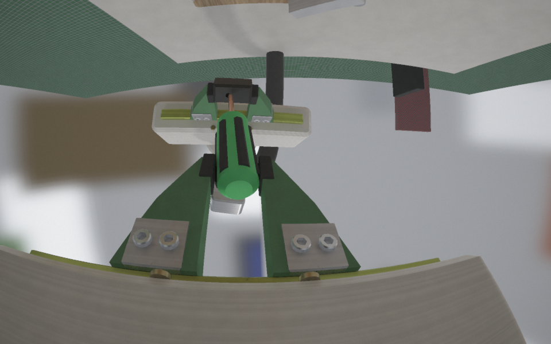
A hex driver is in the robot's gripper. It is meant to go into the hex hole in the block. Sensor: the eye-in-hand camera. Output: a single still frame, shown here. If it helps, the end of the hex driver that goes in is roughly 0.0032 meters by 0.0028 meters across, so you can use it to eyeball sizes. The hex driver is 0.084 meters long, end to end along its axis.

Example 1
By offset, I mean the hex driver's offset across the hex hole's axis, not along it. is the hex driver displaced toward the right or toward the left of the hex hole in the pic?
toward the right
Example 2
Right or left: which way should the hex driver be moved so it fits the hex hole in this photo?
left
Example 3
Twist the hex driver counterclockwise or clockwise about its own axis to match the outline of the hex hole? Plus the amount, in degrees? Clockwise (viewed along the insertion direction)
Hard to tell from this view: somewhere between 7 degrees counterclockwise and 60 degrees counterclockwise. A closer look or another angle would help.
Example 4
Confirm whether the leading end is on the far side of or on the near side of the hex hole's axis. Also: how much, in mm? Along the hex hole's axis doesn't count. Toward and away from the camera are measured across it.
1.5 mm to the near side
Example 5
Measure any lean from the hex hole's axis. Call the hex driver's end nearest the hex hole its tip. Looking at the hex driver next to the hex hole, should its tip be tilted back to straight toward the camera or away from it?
Its tip should be tilted back away from the camera.
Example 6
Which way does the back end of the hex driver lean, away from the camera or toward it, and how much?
Away from the camera, 3 degrees.
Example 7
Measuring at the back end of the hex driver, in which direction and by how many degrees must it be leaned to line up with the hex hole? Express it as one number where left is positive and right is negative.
+4°
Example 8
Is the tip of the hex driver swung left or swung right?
It's swung left.
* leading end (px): (230, 96)
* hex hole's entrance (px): (228, 95)
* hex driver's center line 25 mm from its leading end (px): (231, 114)
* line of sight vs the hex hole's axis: 21 degrees
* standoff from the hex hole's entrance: 4.6 mm
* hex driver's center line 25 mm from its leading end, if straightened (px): (228, 112)
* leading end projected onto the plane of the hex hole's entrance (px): (230, 93)
